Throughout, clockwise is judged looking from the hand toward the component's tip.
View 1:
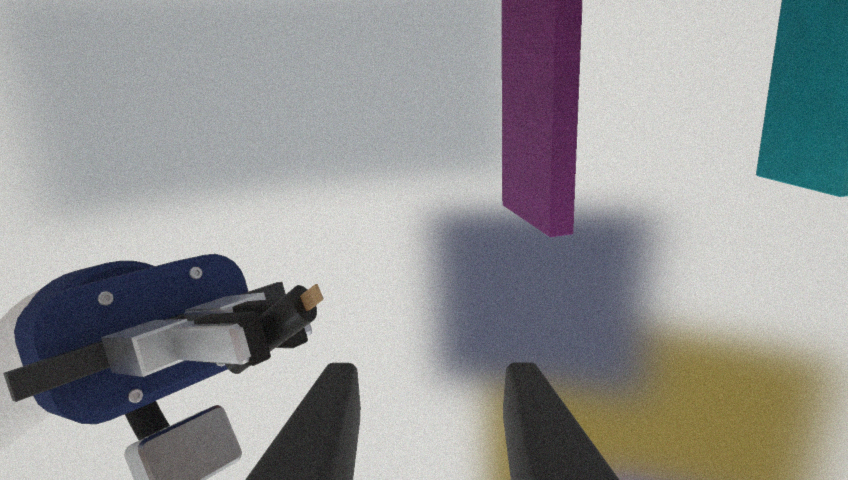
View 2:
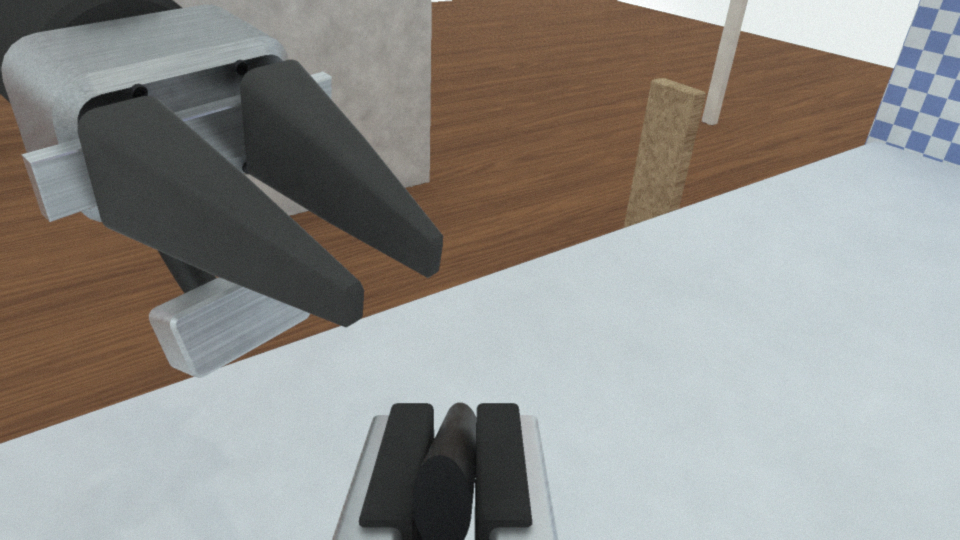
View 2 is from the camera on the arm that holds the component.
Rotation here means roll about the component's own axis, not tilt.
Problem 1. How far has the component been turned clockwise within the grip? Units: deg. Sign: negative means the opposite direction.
-5
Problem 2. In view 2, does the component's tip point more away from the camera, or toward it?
Away
